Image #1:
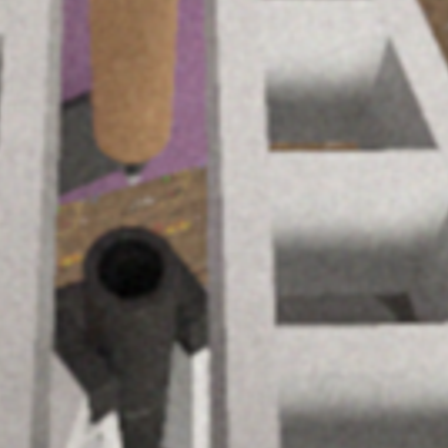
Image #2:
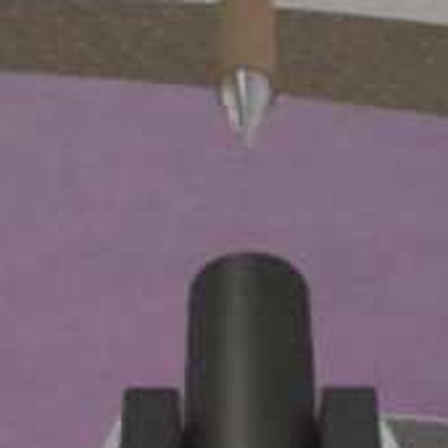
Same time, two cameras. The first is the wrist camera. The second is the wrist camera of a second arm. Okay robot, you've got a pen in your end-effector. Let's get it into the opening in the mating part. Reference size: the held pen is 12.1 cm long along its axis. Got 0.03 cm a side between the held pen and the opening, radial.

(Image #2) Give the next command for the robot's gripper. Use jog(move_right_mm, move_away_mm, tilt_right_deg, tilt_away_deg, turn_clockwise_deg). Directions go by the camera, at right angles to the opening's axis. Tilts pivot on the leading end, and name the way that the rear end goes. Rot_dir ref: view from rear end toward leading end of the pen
jog(-0.1, 0.0, 0, 0, 0)
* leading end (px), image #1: (132, 180)
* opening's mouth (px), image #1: (130, 269)
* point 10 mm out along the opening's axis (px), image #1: (130, 239)
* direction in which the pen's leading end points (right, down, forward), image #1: [0.03, 0.56, 0.83]
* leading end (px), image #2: (247, 148)
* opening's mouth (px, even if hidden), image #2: (248, 295)
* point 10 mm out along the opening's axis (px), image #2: (248, 235)
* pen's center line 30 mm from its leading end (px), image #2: (245, 30)
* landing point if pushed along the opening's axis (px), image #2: (249, 295)
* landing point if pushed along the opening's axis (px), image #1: (131, 268)
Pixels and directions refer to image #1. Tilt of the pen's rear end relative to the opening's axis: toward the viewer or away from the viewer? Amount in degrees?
0 degrees
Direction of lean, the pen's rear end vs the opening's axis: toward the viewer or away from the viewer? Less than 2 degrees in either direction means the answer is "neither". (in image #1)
neither
